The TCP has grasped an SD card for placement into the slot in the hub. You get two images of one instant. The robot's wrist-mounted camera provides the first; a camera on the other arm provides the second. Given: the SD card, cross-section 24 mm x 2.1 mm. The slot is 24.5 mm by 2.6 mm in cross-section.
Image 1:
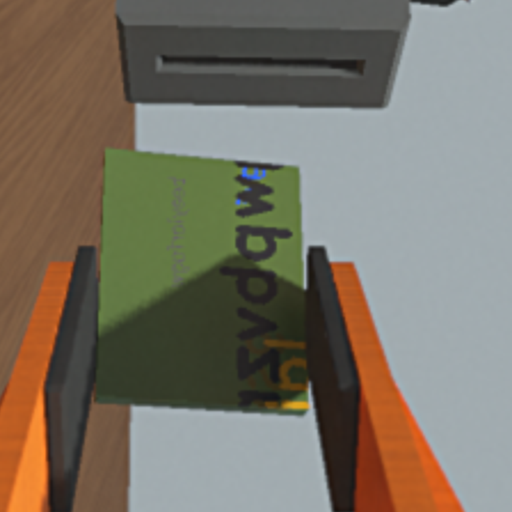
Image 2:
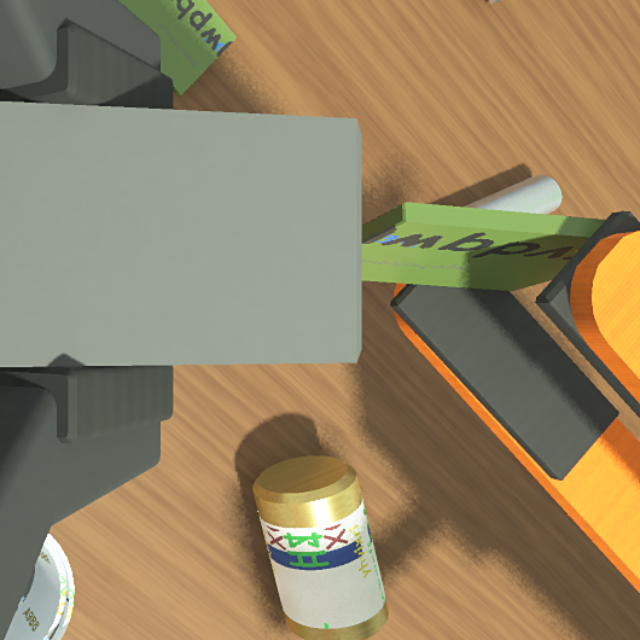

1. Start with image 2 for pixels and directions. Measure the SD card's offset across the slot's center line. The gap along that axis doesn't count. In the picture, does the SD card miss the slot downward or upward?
It misses upward in the picture.
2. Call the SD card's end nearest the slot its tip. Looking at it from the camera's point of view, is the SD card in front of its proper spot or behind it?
behind
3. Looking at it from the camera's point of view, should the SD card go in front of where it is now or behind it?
front
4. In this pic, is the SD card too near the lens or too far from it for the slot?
Too far
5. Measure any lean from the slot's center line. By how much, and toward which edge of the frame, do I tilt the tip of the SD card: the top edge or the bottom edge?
3° toward the bottom edge
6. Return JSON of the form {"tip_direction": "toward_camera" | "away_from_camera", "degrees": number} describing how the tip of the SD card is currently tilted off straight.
{"tip_direction": "away_from_camera", "degrees": 2}
